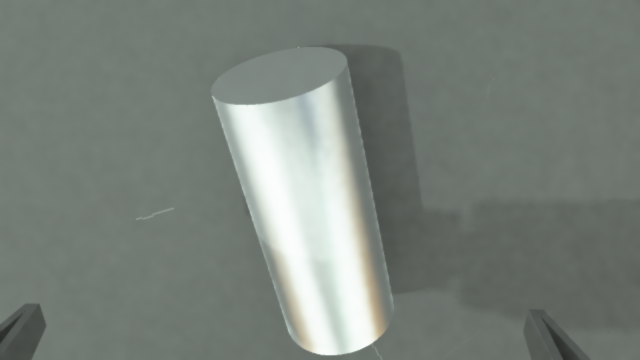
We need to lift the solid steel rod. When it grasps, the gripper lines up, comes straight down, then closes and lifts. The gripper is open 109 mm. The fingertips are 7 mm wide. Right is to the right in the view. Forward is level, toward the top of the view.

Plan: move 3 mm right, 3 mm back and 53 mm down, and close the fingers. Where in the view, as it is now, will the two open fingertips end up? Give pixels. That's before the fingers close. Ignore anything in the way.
[127, 196] and [486, 199]

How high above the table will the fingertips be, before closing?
9 mm

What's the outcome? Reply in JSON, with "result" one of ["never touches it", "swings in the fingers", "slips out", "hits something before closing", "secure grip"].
{"result": "secure grip"}
